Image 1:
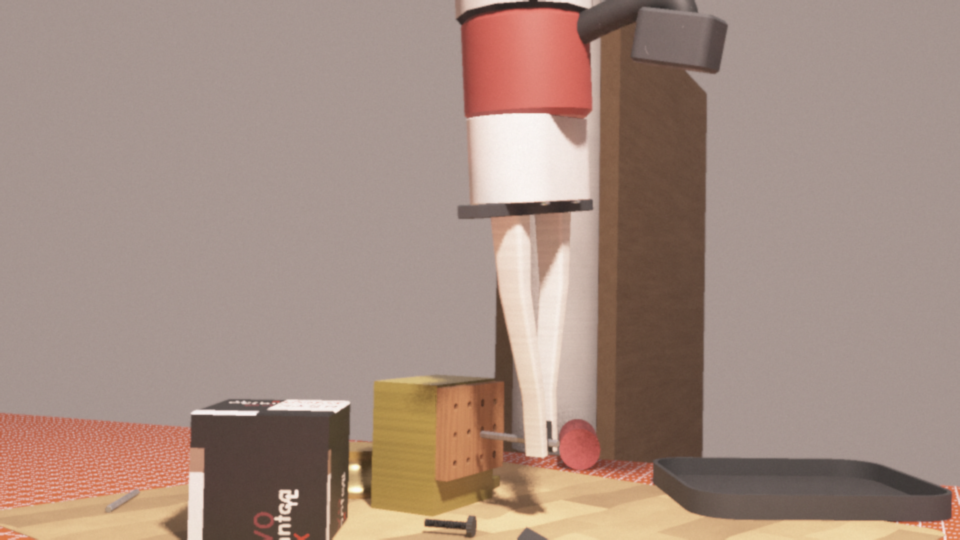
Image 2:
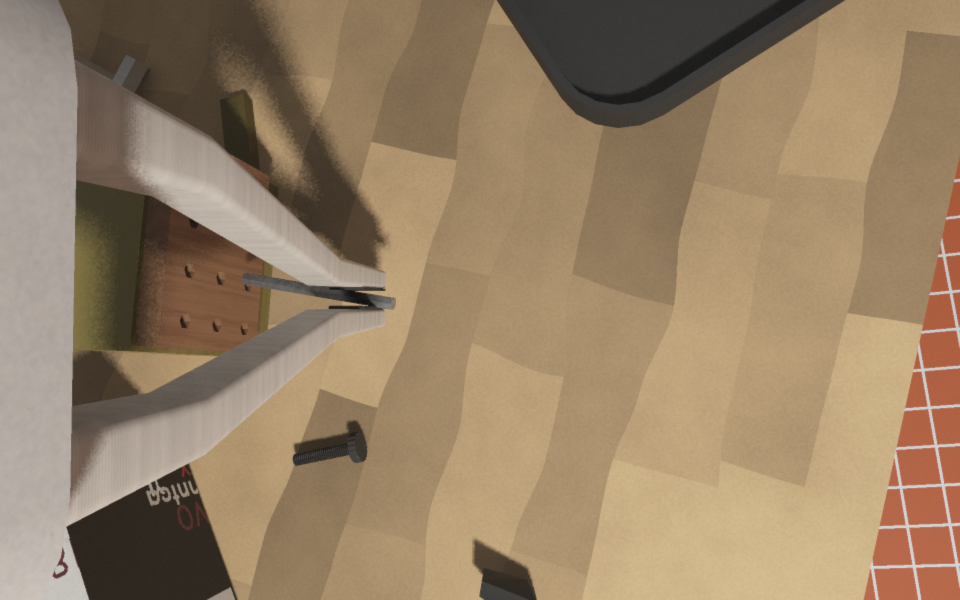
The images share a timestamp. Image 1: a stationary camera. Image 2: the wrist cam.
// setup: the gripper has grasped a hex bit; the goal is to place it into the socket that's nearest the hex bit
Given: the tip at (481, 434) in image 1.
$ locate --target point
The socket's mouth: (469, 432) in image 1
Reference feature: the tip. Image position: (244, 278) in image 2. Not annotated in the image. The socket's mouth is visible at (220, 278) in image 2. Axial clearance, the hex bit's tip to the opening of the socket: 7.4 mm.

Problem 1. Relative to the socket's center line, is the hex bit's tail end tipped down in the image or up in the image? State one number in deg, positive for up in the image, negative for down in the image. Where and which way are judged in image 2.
-8
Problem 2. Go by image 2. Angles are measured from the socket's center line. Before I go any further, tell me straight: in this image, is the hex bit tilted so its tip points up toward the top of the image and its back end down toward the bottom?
Yes
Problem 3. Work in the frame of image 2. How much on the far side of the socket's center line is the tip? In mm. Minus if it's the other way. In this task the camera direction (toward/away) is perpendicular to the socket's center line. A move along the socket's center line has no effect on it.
0.2
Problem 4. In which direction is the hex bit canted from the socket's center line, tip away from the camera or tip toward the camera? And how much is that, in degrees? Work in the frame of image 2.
Away, 1 deg
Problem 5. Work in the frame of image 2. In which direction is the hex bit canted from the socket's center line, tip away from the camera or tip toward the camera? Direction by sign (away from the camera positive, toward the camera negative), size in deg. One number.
1
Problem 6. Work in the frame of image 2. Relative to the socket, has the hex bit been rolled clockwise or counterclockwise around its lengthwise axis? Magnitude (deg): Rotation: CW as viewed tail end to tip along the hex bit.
Hard to tell from this view: probably between 0 deg and 31 deg counterclockwise. I'd look again from closer, or from another side.
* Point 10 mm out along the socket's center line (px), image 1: (486, 434)
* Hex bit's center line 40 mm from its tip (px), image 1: (547, 442)
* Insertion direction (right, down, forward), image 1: [-0.87, 0.00, 0.50]
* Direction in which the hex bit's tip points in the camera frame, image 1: [-0.79, 0.00, 0.61]
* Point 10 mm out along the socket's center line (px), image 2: (252, 278)
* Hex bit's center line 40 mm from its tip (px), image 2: (374, 300)
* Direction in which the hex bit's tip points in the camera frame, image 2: [-0.96, -0.16, 0.22]
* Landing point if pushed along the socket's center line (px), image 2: (221, 278)
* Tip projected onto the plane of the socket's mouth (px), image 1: (469, 433)
